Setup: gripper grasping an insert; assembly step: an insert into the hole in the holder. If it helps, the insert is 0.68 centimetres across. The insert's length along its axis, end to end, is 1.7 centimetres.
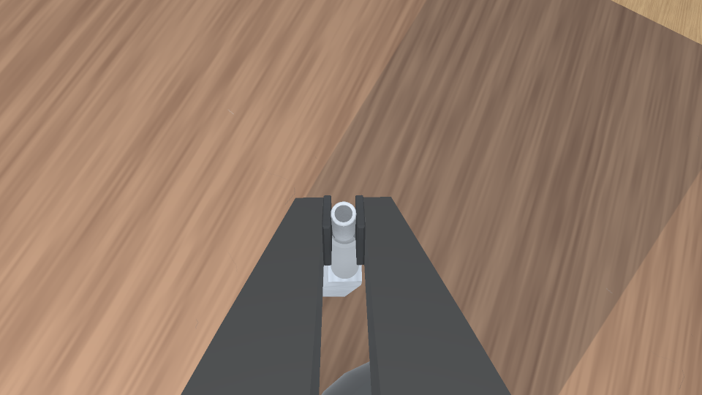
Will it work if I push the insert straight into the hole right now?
Yes. It's lined up and straight, so guide it straight in.

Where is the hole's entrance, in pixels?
(344, 228)

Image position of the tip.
(343, 230)

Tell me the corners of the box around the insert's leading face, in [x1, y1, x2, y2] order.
[332, 219, 354, 241]

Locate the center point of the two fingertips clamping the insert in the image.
(343, 213)

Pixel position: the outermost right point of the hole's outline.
(358, 228)

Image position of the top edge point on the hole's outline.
(344, 215)

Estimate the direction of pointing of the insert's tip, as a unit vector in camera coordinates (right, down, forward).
[-0.01, 0.31, 0.95]

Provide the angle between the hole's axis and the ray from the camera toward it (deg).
14.5°

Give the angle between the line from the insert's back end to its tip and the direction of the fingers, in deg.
52.4°

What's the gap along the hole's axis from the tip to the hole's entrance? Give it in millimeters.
Can't tell exactly from nearly end-on: probably 0 to 11 mm. A look from the side would settle it.

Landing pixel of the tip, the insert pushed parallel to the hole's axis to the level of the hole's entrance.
(343, 230)

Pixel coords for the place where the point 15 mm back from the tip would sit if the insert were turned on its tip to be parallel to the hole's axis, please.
(343, 216)
